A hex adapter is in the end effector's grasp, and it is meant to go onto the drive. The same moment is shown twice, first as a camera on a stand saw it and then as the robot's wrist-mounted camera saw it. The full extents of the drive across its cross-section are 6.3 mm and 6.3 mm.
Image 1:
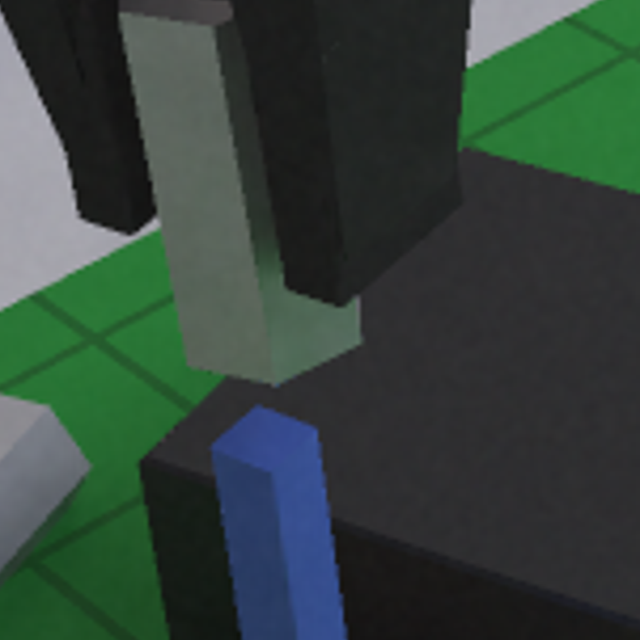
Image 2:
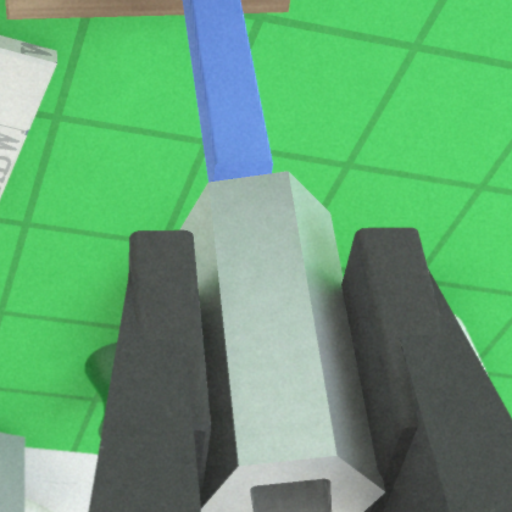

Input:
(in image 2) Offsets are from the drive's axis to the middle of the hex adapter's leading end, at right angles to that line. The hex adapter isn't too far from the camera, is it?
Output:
No, it isn't.
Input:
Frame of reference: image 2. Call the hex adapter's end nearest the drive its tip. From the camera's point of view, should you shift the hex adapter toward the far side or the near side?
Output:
The far side
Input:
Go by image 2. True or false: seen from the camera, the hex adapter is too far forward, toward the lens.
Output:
True
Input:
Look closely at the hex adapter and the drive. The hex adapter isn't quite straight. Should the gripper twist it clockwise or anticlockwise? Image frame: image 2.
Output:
clockwise
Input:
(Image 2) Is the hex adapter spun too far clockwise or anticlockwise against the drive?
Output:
anticlockwise
